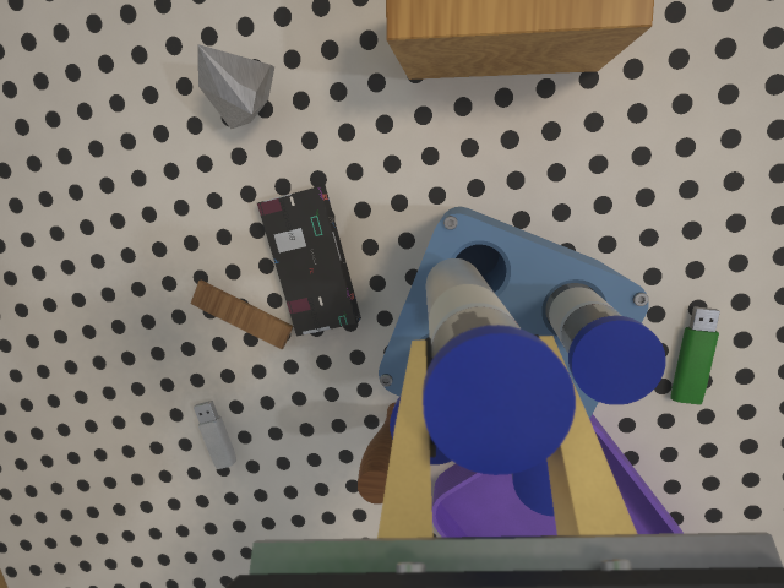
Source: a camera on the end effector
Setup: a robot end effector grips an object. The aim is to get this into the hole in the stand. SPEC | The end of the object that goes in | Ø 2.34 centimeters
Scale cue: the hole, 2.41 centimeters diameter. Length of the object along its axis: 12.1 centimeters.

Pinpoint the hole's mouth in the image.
(479, 271)
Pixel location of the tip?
(453, 285)
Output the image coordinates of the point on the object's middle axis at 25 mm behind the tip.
(458, 298)
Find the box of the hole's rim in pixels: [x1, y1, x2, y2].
[451, 244, 506, 298]
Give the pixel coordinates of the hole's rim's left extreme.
(451, 271)
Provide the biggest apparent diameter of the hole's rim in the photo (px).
55
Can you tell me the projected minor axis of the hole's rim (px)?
53
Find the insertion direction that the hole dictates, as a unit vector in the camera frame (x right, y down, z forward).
[0.13, -0.23, 0.97]
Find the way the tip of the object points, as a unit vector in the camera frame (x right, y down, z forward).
[0.04, -0.21, 0.98]
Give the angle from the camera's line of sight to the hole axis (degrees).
10
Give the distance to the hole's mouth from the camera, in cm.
22.9 cm
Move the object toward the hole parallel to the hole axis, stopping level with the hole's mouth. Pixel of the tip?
(454, 278)
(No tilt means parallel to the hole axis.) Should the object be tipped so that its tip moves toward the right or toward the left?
Its tip should move toward the right.
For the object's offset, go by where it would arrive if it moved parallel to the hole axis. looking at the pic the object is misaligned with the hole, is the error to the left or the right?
to the left
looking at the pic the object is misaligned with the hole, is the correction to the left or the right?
to the right
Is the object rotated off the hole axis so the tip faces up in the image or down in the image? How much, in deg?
1 degree down
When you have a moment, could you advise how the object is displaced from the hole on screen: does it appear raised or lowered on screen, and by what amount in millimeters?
Lowered, 3.3 mm
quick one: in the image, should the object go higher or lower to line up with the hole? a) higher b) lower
a
